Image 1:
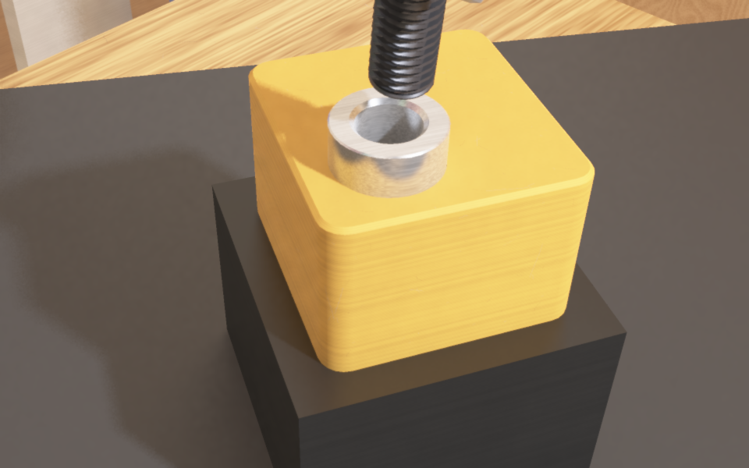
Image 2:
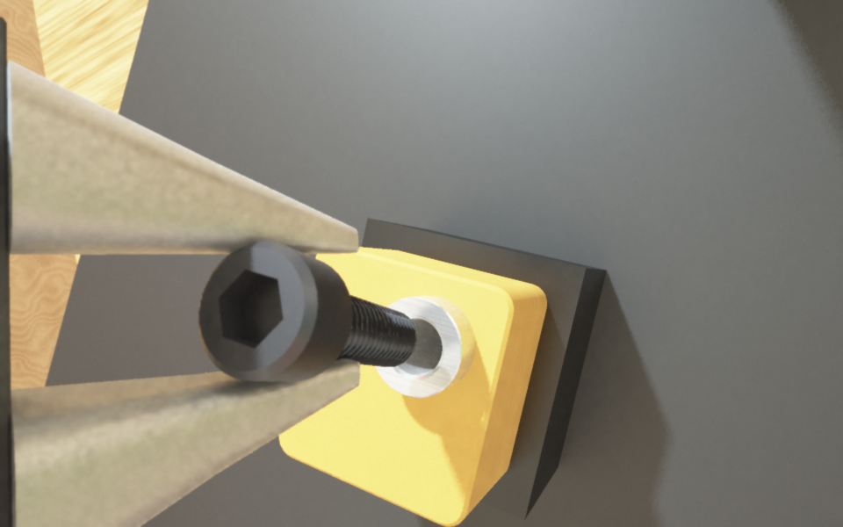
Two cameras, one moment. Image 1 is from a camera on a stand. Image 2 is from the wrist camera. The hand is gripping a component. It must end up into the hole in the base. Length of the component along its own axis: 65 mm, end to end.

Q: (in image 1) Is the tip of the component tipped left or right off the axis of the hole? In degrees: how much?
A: Left, 3°
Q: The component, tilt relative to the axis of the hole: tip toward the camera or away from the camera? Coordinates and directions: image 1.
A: Away
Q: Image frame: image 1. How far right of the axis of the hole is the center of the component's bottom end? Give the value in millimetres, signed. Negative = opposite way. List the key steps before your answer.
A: Tip at (400, 77), hole at (389, 120)
Gap along the axis ≈ 14.4 mm
Pushed straight in, it lands at (398, 128)
Its miss has a component of 9.8 px right
Scale that way ≈ 4.12 px/mm
Offset = 9.8 / 4.12 = 2.4 mm
Answer: 2.4
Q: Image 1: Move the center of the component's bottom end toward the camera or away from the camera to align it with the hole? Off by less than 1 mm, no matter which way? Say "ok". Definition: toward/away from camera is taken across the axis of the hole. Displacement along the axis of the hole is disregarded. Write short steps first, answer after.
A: Image 1: tip at (400, 77), hole at (389, 120)
Image 2: tip at (392, 338), hole at (414, 347)
Let g be the gap along the axis, d the offset away from image 1's camera, and s the offset to the right in image 1
s ≈ 2.4 mm
In image 1 it looks 9.9 mm out along the axis: 0.82 g + 0.58 d = 9.9
In image 2 it looks -3.9 mm across the axis (down is positive): 0.62 d - 0.78 s = -3.9
Solving: g = 14.4 mm, d = -3.3 mm
Answer: Away
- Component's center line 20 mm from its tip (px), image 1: (408, 10)
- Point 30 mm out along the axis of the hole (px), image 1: (393, 10)
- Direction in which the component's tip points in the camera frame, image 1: [-0.07, 0.61, 0.79]
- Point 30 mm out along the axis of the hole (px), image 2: (364, 360)
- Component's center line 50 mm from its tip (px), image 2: (295, 317)
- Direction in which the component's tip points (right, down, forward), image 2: [0.34, 0.20, 0.92]
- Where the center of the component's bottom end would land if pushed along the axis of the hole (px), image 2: (414, 334)
